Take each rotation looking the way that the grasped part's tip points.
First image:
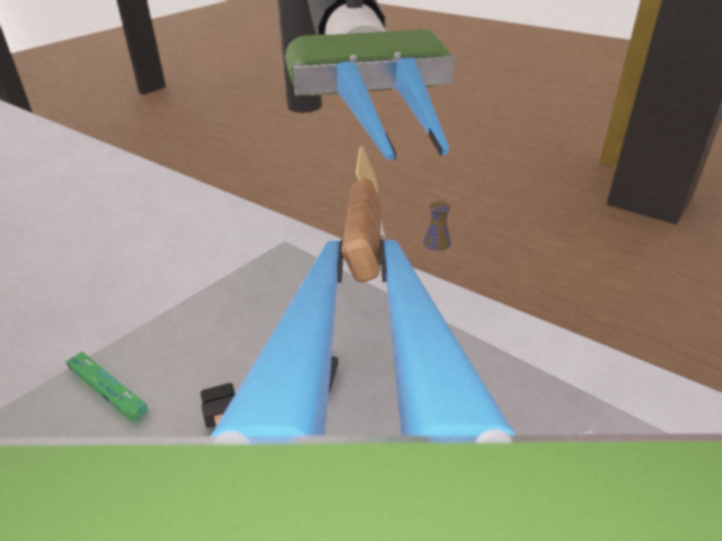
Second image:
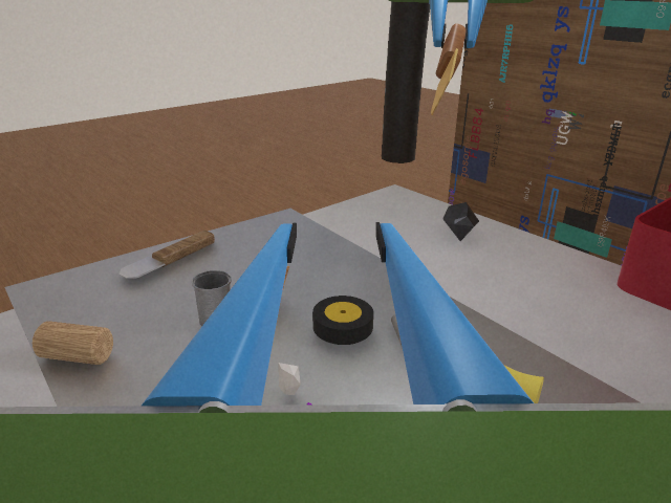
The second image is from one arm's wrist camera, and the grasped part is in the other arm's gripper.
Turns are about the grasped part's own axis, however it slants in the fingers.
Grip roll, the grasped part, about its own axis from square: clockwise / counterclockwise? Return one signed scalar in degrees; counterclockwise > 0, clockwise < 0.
22

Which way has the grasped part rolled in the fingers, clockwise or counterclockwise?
counterclockwise
